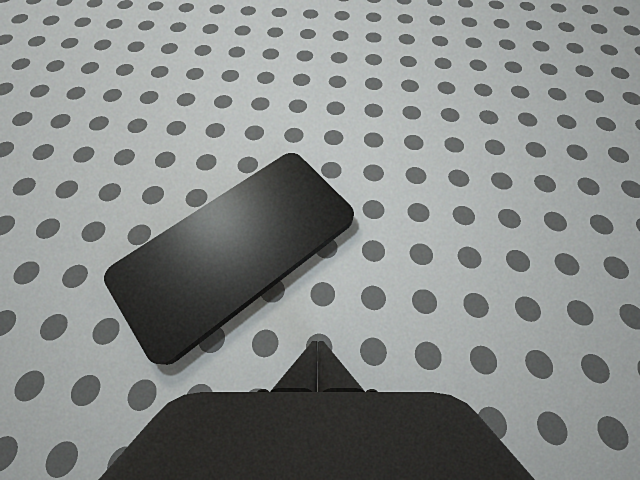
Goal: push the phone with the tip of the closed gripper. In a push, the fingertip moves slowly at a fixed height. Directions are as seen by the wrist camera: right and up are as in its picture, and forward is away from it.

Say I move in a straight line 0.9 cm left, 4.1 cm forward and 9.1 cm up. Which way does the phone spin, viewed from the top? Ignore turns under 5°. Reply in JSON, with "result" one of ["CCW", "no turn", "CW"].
{"result": "CCW"}

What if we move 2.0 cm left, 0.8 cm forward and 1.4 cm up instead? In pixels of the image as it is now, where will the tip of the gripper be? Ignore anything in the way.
[283, 321]

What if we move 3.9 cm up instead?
[317, 278]

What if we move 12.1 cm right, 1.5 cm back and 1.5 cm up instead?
[562, 330]
